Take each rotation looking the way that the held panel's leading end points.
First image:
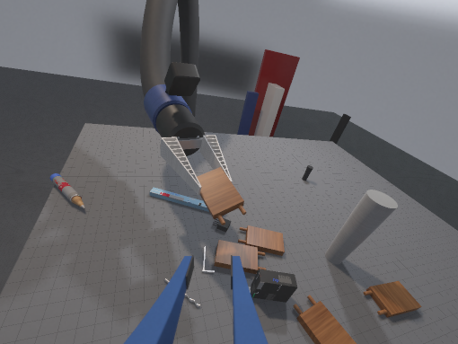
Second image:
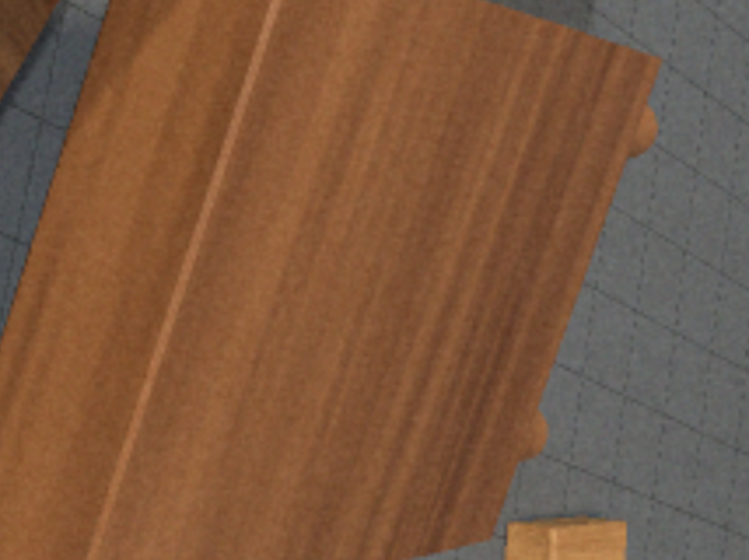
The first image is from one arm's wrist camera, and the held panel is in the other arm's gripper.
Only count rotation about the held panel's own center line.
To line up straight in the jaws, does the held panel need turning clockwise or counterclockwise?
Counterclockwise

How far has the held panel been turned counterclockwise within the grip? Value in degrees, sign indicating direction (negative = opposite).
-19
